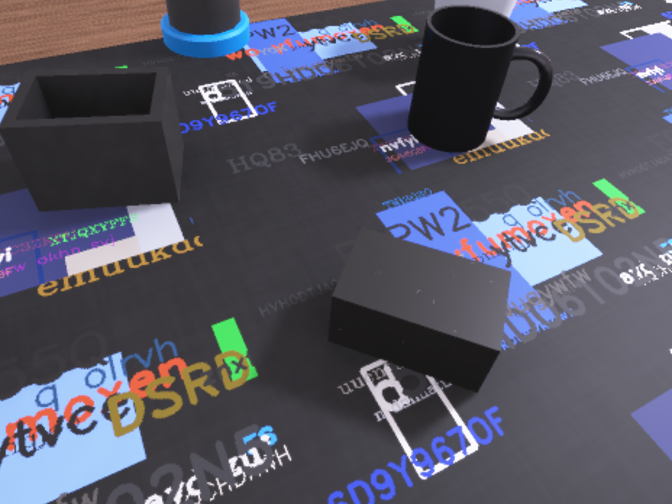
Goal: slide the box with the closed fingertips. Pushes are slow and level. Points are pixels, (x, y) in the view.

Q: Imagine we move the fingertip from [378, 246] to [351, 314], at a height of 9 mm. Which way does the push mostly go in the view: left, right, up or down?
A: down

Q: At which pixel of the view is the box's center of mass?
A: [417, 307]

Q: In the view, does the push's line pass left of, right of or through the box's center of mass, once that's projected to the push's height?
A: Left of it

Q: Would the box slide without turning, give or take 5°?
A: No.
